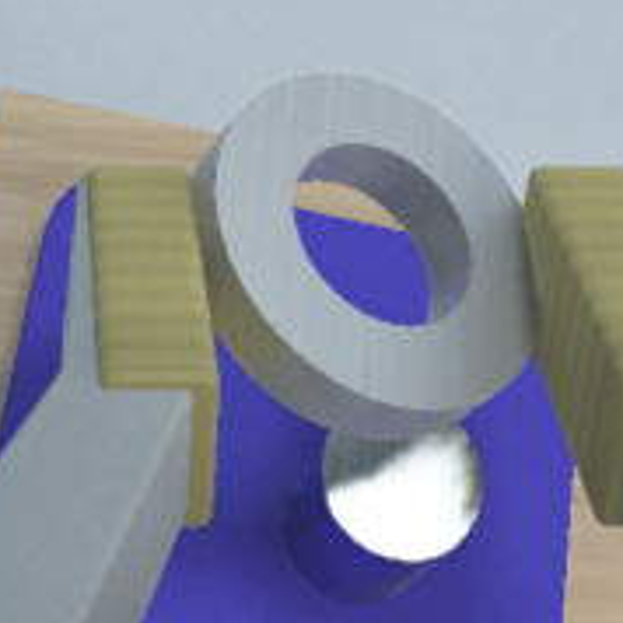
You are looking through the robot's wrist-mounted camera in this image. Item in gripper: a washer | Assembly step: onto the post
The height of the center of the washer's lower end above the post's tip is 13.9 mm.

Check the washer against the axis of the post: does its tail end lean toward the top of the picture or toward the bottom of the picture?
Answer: Up
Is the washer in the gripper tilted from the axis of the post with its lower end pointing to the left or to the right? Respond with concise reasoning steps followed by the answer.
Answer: Lower end at [343, 268]
10 mm back along its center line: [403, 213]
If it were straight, that would be at [364, 226]
The difference has a component of 42.8 px to the right
At about 12.56 px/mm, that's 42.8 / 12.56 = 3.4 mm
Its tail end leans asin(3.4 / 10) = 20° that way, so its lower end points to the left
Final answer: Left
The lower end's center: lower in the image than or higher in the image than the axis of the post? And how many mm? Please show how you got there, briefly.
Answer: Lower end at [343, 268], post at [402, 474]
Gap along the axis ≈ 13.9 mm
Pushed straight on, it lands at [317, 318]
Its miss has a component of 156.4 px toward the top of the picture
Scale that way ≈ 11.36 px/mm
Offset = 156.4 / 11.36 = 13.8 mm
Final answer: Higher, 13.8 mm
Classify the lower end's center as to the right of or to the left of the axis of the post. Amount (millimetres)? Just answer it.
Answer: Left, 6.2 mm
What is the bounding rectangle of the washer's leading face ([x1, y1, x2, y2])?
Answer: [180, 112, 498, 442]
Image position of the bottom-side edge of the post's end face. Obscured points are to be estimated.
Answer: [410, 557]
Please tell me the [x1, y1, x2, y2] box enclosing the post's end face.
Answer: [322, 394, 482, 557]
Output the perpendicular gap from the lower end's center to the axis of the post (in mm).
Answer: 15.1 mm
